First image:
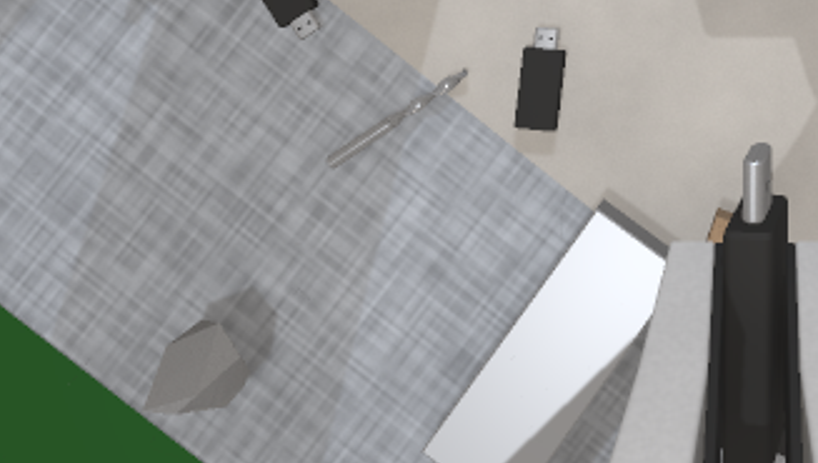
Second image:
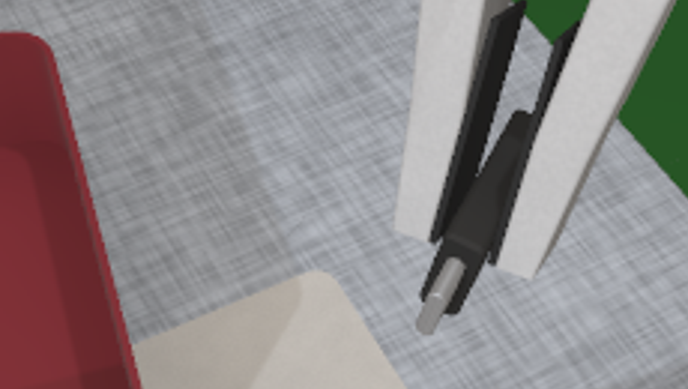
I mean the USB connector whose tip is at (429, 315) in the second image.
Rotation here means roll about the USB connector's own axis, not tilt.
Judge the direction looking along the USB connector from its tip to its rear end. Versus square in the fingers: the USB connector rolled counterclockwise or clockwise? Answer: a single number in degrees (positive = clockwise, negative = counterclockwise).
9
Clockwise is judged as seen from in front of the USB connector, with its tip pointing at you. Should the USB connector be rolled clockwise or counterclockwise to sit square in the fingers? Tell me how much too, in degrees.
counterclockwise, 9°
